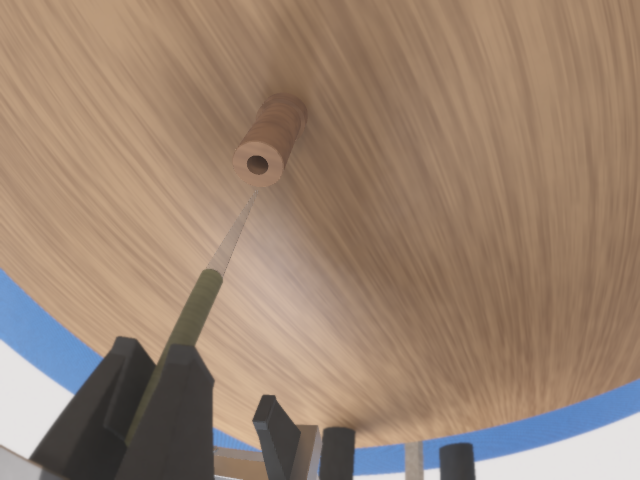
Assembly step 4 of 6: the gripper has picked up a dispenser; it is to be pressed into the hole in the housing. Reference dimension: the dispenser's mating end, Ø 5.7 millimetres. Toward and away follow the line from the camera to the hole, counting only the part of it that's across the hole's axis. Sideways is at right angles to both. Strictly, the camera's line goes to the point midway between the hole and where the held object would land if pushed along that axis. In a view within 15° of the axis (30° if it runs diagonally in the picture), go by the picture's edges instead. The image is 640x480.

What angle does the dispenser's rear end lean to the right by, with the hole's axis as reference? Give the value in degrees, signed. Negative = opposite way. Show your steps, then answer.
Leading end at [256, 191]
50 mm back along its center line: [203, 296]
If it were straight, that would be at [213, 297]
The difference has a component of 10.0 px to the left
At about 3.72 px/mm, that's 10.0 / 3.72 = 2.7 mm
Its rear end leans asin(2.7 / 50) = 3° that way, so its leading end points to the right
Answer: -3

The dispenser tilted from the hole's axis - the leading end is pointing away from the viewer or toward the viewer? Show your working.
If it were straight, the dispenser would be seen about 37° from end-on
It's seen about 39° from end-on
Its rear end leans 39 - 37 = 2° away from the viewer, so its leading end points toward the viewer
Answer: toward

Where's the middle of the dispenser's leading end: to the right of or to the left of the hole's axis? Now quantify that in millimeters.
right, 4.1 mm

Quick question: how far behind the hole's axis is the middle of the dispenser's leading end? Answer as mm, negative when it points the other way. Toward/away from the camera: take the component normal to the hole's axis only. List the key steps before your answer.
Leading end at [256, 191], hole at [257, 165]
Gap along the axis ≈ 11.2 mm
Pushed straight in, it lands at [263, 175]
Its miss has a component of 6.7 px away from the viewer
Scale that way ≈ 2.14 px/mm
Offset = 6.7 / 2.14 = 3.1 mm
Answer: 3.1
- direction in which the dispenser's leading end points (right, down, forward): [0.13, -0.65, 0.75]
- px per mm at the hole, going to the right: 2.6
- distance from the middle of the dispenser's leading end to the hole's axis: 5.1 mm
